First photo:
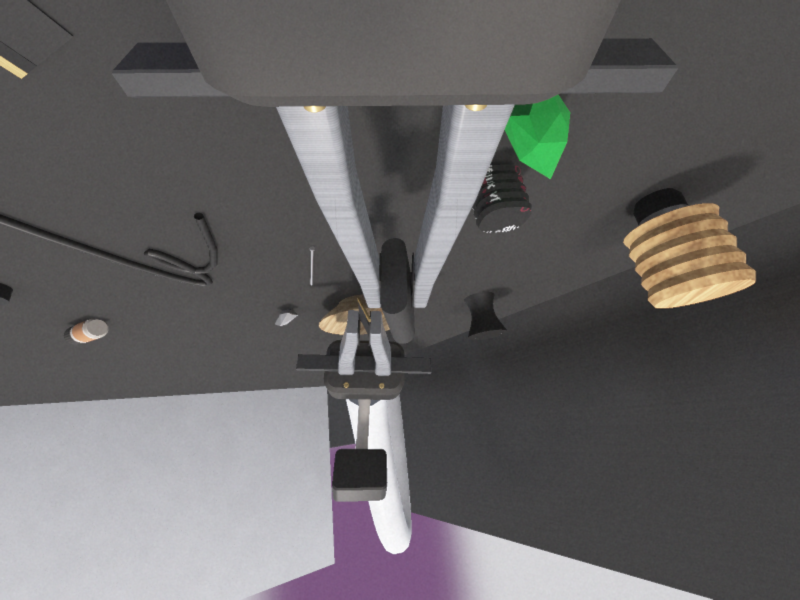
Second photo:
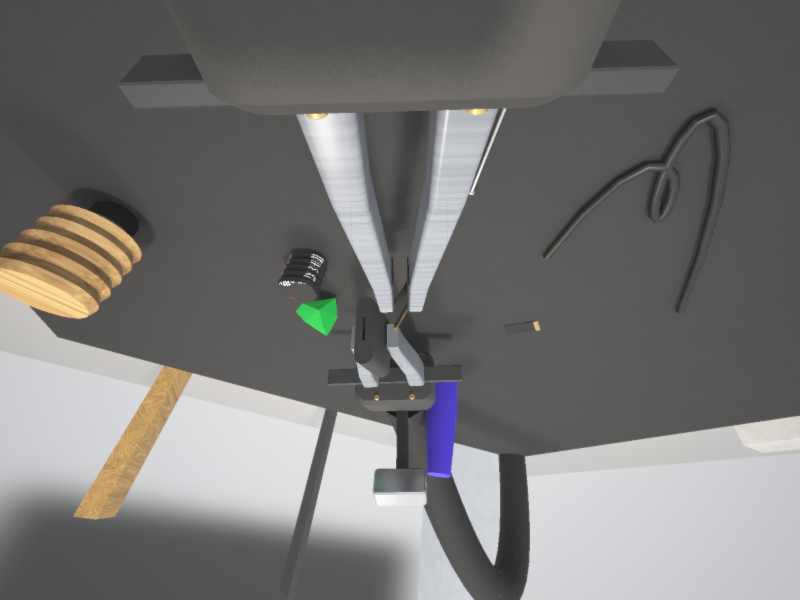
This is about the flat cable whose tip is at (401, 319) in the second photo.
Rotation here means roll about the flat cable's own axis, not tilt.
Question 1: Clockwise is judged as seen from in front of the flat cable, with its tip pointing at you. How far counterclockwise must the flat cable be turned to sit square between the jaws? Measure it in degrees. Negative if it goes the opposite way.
-28

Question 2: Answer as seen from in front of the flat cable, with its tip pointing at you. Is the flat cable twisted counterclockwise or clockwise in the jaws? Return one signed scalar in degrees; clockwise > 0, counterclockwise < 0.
-28
